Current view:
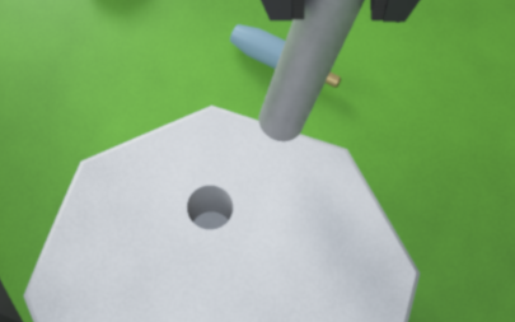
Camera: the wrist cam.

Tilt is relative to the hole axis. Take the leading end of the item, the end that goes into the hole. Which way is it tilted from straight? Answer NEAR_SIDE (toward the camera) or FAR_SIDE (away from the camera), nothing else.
NEAR_SIDE

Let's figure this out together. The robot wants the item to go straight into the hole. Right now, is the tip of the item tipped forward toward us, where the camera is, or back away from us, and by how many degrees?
Forward toward us, 5 degrees.

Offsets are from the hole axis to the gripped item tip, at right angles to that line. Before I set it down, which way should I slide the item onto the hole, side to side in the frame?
Left

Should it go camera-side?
Yes.

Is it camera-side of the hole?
No.

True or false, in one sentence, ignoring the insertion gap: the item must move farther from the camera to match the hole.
False, it must not move farther from the camera.

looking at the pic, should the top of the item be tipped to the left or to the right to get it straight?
left

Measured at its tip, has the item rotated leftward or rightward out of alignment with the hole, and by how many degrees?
Leftward, 6°
